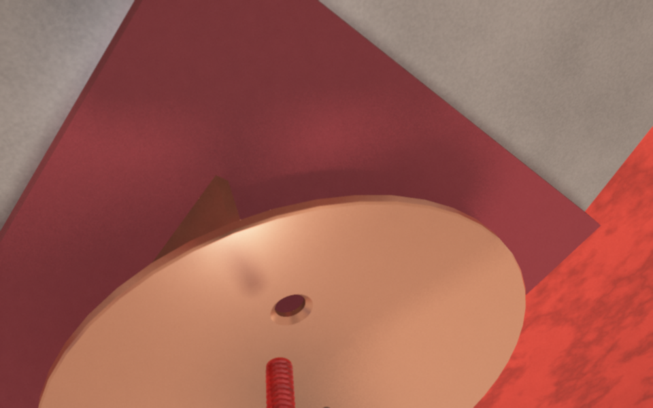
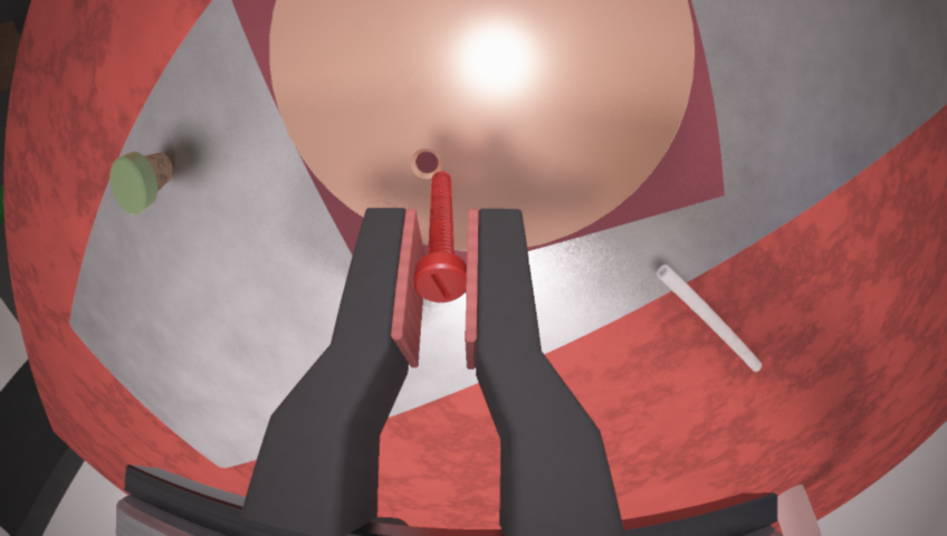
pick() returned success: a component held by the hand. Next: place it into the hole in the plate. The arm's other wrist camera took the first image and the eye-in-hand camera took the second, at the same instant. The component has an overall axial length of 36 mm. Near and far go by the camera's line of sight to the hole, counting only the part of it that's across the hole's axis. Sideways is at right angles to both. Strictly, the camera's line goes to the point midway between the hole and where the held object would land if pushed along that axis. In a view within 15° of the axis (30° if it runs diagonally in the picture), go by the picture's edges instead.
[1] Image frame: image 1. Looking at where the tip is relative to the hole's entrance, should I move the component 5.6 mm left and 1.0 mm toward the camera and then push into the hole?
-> No. That move goes the wrong way. Swing the component's rear end 11° right and 9° away from the camera, pivoting on its tip. Shift the component 5.6 mm right and 1.0 mm toward the camera. Then slide it straight in.
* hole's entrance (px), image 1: [291, 310]
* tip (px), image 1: [279, 365]
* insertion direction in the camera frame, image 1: [-0.31, -0.58, 0.75]
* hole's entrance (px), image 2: [426, 163]
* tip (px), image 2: [441, 179]
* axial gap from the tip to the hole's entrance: 10.3 mm
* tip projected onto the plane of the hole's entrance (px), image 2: [446, 167]
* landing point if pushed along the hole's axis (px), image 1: [266, 323]
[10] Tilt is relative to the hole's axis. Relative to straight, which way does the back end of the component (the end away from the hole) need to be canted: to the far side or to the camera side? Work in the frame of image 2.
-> Camera side
